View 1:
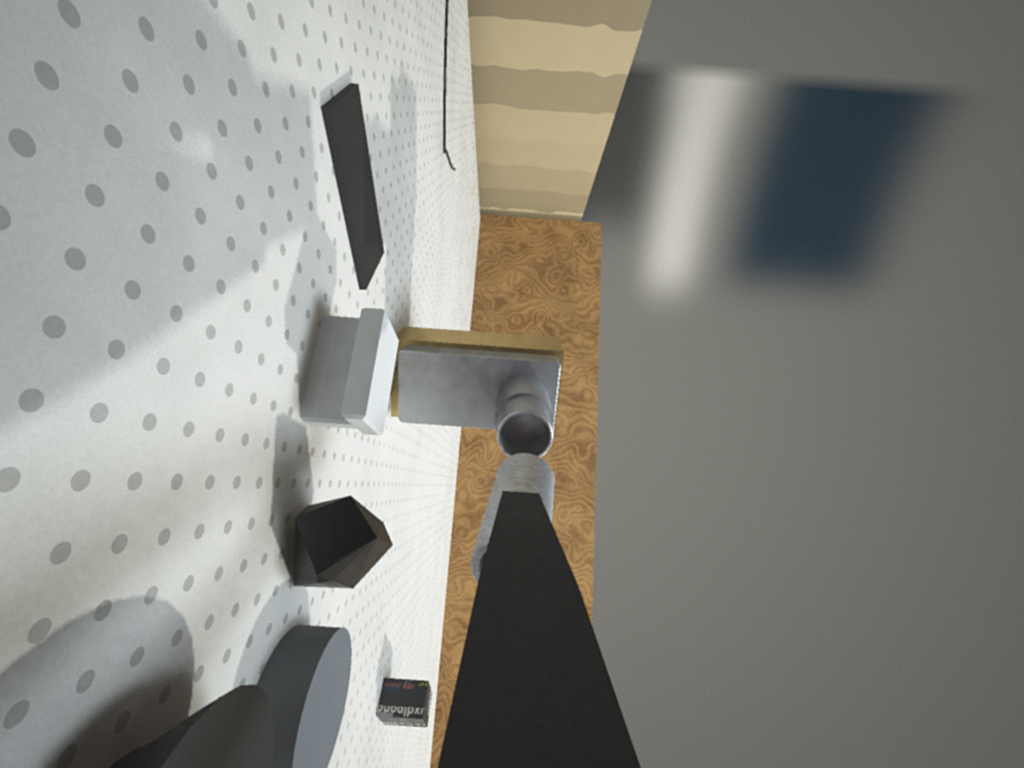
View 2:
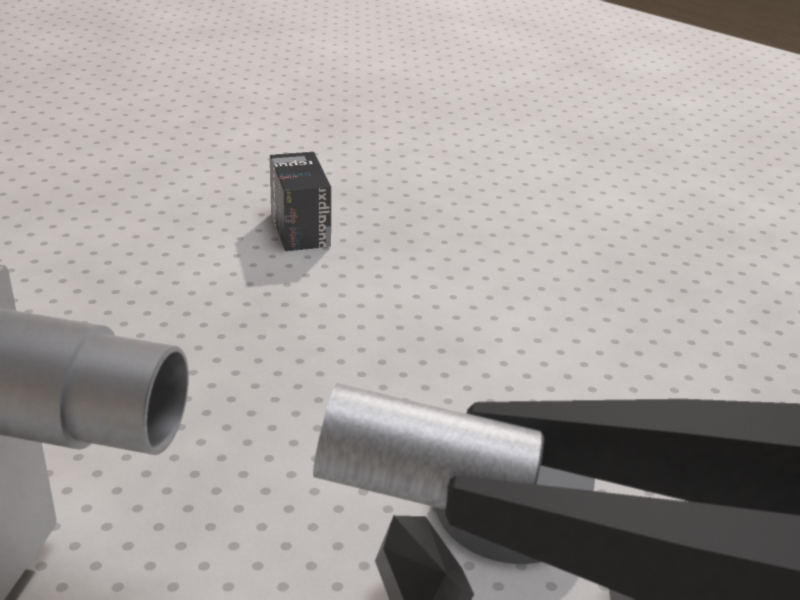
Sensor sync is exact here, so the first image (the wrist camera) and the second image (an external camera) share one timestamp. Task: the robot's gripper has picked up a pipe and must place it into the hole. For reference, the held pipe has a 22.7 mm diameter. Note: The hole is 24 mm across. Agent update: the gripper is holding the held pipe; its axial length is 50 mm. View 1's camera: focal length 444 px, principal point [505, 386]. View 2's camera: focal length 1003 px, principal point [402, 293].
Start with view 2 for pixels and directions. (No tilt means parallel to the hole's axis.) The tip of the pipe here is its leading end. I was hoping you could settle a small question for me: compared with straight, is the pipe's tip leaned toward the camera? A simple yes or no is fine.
Yes
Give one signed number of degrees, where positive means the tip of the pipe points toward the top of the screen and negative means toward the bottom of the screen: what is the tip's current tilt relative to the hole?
4
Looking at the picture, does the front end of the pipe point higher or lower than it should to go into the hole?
higher
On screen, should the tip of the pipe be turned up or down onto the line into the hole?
down
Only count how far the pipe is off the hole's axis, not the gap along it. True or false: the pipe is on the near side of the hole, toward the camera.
False
